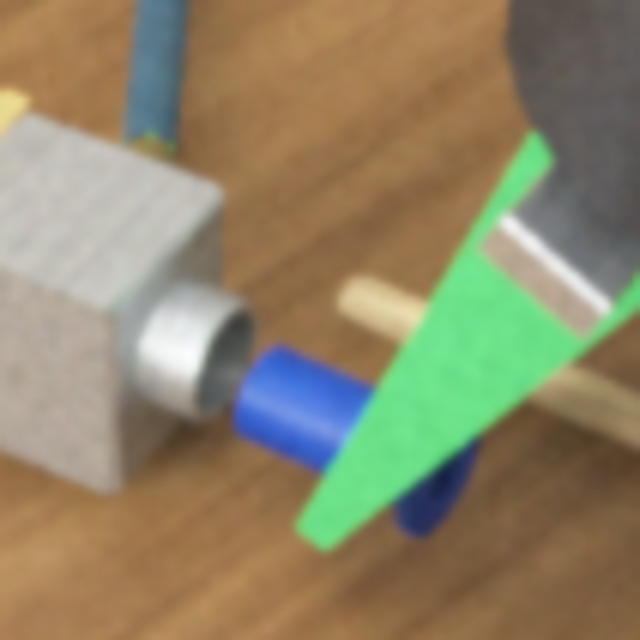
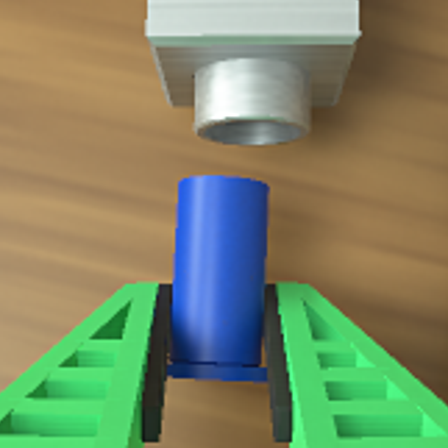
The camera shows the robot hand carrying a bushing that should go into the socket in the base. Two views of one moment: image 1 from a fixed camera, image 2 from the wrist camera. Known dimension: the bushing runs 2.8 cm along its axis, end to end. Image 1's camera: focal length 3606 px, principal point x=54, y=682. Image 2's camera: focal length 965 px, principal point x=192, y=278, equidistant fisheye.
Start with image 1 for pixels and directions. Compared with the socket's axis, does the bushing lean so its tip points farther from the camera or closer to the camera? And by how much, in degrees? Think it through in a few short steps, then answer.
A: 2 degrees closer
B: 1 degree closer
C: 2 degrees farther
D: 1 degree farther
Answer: If it were straight, the bushing would be seen about 68° from end-on
It's seen about 66° from end-on
Its back end leans 68 - 66 = 2° closer to the camera, so its tip points farther from the camera
Final answer: C

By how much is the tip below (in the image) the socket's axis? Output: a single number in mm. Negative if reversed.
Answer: 1.8

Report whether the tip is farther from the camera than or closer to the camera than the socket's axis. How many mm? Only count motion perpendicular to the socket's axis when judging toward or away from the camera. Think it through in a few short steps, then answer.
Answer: Image 1: tip at x=263, y=392, socket at x=226, y=362
Image 2: tip at x=223, y=184, socket at x=252, y=133
Let g be the gap along the axis, d the offset away from image 1's camera, and s the offset downward in image 1
s ≈ 1.8 mm
In image 1 it looks 6.0 mm out along the axis: 0.92 g + 0.38 d = 6.0
In image 2 it looks -4.2 mm across the axis (right is positive): 0.68 d - 0.73 s = -4.2
Solving: g = 8.3 mm, d = -4.2 mm
Final answer: 4.2 mm closer

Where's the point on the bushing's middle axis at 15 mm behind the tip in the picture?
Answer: x=358, y=435

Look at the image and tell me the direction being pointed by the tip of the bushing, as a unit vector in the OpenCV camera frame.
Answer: [-0.81, -0.41, 0.42]

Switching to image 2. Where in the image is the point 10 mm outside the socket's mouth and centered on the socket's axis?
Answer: x=252, y=199

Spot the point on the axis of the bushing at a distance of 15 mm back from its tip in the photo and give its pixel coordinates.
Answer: x=218, y=287

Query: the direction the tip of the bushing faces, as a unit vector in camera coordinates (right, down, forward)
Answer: [0.05, -0.99, 0.09]

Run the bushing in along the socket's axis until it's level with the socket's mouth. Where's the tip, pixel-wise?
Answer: x=223, y=130

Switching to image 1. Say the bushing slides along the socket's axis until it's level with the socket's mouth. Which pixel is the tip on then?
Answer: x=210, y=370

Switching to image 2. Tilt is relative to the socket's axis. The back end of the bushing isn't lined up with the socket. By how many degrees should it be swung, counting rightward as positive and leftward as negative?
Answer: +3°
